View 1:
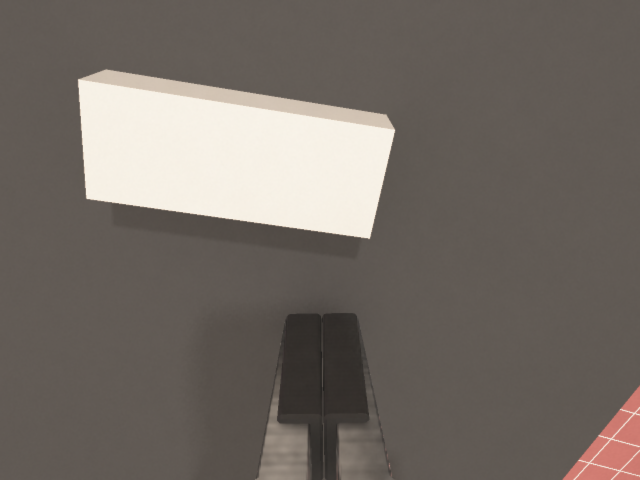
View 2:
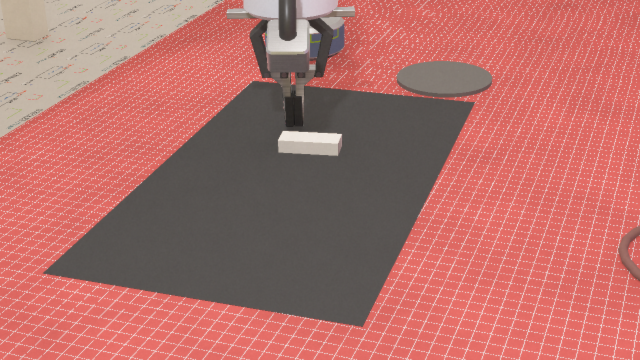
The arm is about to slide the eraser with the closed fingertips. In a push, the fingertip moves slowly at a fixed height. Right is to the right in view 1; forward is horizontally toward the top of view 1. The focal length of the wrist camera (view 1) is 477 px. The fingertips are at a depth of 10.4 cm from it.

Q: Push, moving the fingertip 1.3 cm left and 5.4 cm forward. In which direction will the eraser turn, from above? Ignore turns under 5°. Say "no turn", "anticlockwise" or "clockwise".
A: anticlockwise

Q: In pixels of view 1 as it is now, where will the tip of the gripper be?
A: [247, 90]

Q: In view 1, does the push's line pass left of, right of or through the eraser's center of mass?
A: Right of it
